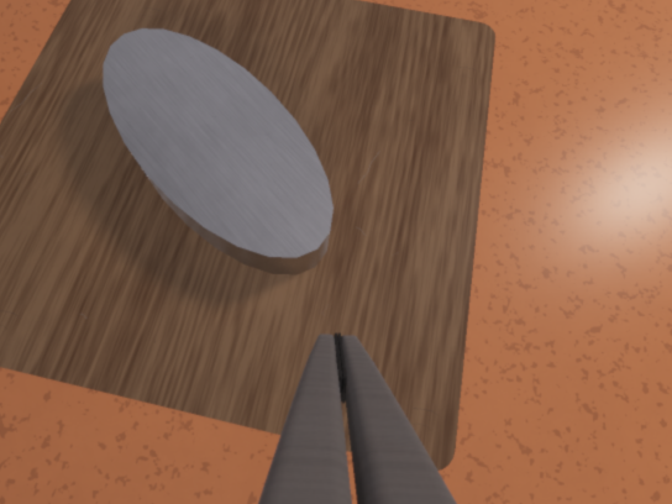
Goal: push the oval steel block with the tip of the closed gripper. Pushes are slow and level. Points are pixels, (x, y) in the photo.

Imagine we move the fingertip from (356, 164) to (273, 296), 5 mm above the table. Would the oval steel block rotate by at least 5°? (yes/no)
yes
